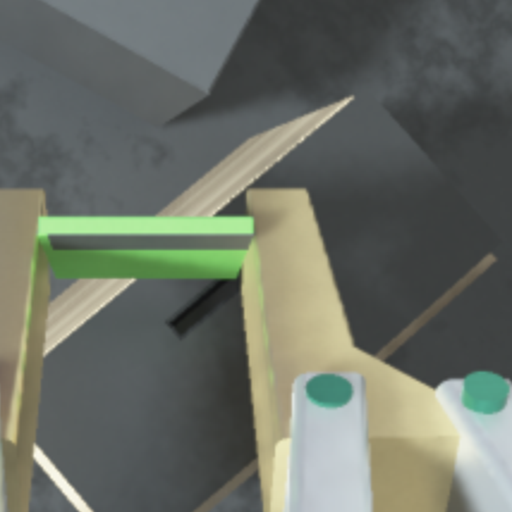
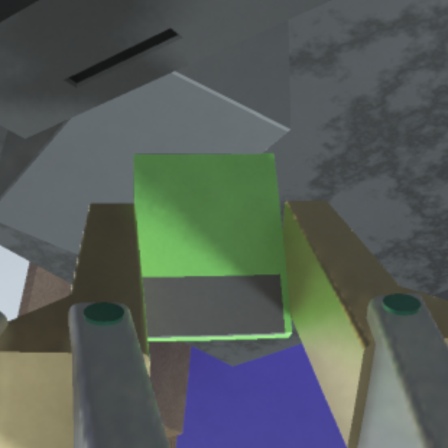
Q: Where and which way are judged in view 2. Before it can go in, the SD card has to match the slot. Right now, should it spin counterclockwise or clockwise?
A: counterclockwise

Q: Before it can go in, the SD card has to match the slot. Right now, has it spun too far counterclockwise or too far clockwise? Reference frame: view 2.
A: clockwise

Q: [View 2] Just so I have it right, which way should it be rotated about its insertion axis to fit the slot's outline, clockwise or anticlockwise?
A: Anticlockwise

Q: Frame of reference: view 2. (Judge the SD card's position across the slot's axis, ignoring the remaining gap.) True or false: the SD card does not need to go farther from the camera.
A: False

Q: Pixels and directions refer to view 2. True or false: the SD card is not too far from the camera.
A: True

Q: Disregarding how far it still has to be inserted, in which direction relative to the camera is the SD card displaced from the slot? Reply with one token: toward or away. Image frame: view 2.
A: toward

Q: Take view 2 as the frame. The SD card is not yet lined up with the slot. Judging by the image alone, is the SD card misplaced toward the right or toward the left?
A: Toward the right
